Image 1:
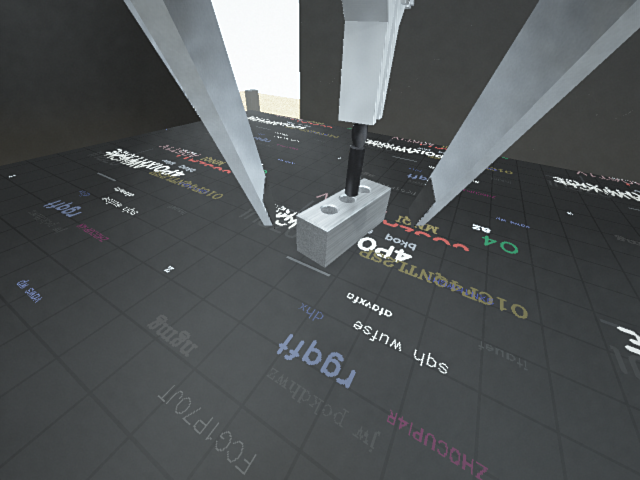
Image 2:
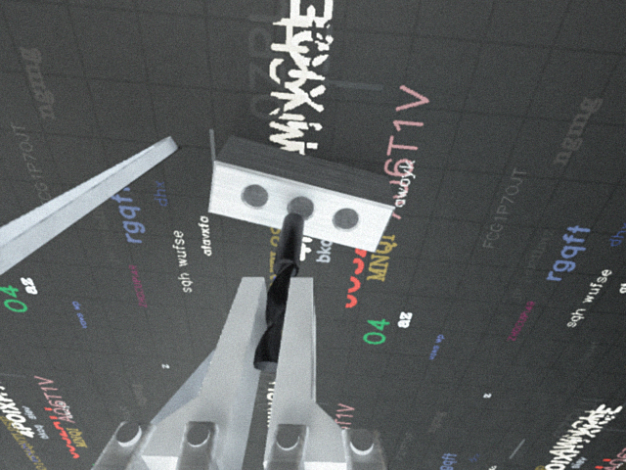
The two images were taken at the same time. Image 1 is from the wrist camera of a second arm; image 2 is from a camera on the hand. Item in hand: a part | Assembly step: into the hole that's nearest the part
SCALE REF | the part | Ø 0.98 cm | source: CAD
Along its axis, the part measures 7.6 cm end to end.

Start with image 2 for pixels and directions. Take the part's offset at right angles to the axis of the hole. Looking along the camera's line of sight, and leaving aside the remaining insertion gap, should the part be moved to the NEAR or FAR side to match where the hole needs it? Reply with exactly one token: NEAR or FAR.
NEAR

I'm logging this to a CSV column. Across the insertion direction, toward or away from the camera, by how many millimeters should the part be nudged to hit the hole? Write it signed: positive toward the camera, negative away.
3.8

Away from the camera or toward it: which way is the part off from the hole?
away

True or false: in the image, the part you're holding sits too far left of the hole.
True
